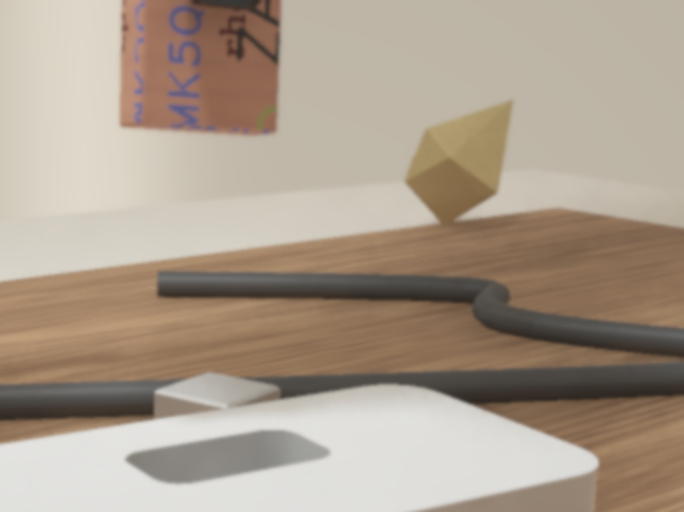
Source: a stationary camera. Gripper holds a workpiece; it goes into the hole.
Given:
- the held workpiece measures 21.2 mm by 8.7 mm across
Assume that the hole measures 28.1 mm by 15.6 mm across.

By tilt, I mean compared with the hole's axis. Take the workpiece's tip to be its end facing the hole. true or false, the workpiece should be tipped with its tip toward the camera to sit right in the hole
false

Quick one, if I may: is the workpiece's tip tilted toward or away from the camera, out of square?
Toward

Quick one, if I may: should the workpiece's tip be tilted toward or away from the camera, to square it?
Away

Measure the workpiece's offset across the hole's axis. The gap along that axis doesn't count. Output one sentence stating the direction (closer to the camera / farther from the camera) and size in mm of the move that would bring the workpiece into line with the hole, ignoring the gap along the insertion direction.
Move it 15.4 mm closer to the camera.

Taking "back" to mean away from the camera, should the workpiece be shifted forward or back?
forward

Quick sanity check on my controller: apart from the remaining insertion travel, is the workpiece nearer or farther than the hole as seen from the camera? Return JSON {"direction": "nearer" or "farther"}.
{"direction": "farther"}

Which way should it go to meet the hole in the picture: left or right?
Right

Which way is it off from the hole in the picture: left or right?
Left

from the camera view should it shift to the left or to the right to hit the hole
to the right
